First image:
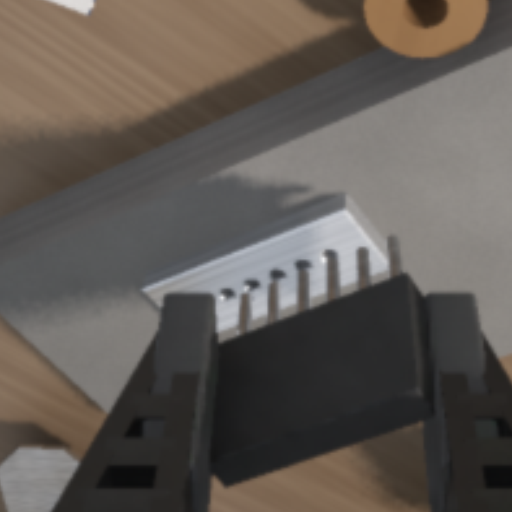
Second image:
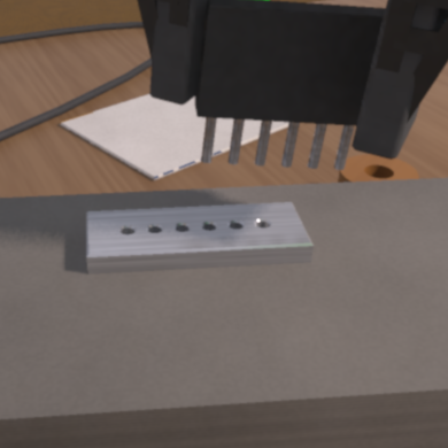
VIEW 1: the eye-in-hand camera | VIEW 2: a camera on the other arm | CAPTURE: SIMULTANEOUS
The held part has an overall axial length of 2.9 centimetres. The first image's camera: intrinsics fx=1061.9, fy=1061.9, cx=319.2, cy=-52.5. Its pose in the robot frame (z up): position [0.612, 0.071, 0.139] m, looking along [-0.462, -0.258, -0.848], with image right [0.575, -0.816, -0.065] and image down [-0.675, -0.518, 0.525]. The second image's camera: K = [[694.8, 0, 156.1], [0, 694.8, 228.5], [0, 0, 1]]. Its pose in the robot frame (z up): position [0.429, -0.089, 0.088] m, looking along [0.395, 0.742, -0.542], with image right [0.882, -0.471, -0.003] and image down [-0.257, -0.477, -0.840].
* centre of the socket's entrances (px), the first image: (264, 280)
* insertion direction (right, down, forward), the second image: [0.00, 0.84, 0.54]
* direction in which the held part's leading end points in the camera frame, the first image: [0.00, -0.49, 0.87]
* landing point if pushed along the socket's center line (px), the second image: (268, 204)
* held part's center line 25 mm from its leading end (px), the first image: (318, 411)
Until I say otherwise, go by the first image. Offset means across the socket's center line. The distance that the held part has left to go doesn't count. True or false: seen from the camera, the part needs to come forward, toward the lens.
False
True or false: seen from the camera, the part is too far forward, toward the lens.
True
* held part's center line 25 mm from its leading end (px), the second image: (296, 33)
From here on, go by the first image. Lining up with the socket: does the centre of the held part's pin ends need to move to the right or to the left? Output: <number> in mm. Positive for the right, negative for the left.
-8.3
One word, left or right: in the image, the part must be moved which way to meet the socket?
left
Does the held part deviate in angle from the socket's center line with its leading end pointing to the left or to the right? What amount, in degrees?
left, 3 degrees
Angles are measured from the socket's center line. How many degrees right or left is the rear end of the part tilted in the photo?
3° right.
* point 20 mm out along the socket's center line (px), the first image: (250, 385)
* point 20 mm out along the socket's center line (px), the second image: (199, 128)
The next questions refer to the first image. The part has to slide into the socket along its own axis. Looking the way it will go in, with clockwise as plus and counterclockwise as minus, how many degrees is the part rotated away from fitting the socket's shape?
+3°
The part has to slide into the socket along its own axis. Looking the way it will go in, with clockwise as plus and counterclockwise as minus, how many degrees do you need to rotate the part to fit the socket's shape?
-3°
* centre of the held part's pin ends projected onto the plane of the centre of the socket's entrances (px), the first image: (321, 225)
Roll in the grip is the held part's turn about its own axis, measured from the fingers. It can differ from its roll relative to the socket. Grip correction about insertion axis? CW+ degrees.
+28°
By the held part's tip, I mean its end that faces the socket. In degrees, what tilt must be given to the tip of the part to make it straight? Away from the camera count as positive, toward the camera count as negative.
-2°
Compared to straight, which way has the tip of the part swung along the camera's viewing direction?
Away from the camera
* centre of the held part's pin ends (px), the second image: (272, 164)
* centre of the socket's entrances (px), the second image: (195, 226)
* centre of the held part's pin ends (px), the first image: (318, 268)
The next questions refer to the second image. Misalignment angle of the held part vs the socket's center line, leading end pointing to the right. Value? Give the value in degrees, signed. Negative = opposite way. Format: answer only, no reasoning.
-4
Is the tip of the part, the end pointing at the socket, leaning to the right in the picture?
No
